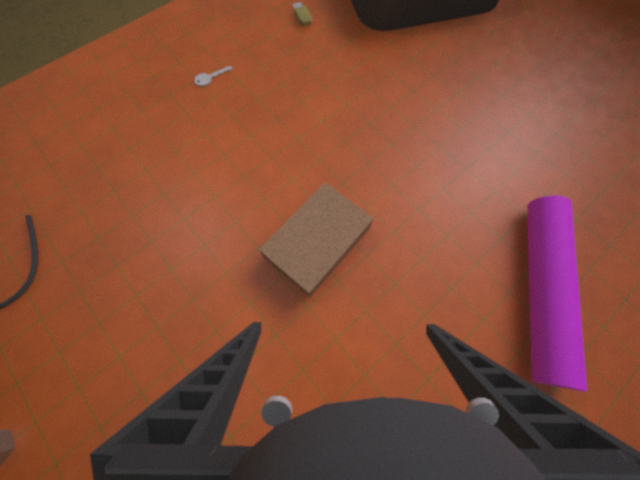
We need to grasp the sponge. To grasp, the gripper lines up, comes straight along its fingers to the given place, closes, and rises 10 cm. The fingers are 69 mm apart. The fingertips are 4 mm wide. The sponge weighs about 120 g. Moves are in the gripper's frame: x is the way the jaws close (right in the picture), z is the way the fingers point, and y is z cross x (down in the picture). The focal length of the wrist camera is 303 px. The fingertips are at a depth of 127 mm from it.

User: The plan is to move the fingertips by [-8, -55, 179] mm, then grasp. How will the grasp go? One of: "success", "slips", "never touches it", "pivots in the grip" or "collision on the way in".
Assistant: never touches it

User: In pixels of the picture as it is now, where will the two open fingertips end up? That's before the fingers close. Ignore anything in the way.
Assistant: [287, 190] and [358, 191]

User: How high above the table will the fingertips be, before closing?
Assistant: 30 mm

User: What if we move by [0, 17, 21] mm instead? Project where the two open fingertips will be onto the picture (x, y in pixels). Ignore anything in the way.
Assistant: [270, 340] and [409, 342]

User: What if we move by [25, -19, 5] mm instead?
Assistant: [321, 279] and [483, 281]
